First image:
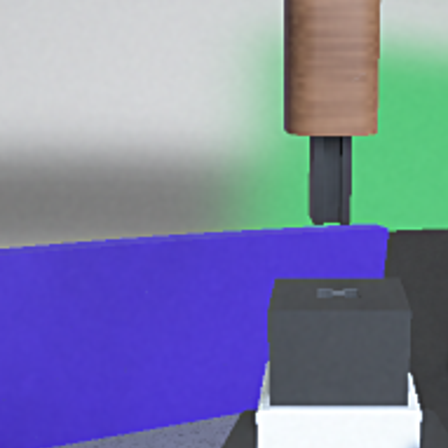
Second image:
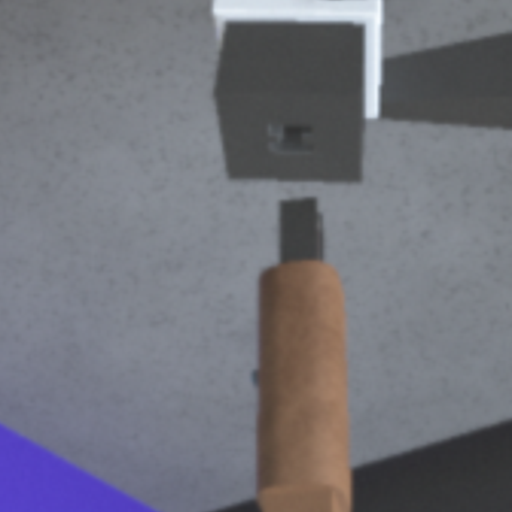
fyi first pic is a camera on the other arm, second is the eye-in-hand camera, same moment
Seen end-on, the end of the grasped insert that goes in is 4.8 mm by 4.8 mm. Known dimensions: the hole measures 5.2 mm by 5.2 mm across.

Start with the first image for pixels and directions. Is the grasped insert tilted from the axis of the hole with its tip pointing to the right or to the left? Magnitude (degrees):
Left, 1°
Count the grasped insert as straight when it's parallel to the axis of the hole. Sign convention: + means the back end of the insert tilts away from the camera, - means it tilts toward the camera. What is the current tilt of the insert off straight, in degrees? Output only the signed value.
-5
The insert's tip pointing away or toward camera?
away
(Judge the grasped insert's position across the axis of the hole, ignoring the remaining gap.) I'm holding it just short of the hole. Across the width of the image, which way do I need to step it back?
To the right.
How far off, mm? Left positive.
1.2 mm
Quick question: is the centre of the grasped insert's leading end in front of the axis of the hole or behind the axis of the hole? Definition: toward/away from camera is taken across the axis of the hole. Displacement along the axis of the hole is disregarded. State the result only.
In front
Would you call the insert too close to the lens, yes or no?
Yes
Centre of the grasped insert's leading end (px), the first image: [329, 220]
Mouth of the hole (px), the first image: [338, 293]
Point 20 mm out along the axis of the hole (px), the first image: [338, 144]
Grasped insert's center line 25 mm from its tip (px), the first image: [331, 26]
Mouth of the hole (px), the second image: [290, 139]
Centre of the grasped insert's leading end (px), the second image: [301, 209]
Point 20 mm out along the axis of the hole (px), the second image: [277, 268]
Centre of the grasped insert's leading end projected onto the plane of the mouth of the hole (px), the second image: [307, 145]
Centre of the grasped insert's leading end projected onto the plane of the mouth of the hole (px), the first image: [329, 297]
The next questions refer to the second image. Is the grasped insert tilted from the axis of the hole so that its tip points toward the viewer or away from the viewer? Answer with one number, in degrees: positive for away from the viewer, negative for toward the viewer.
+1
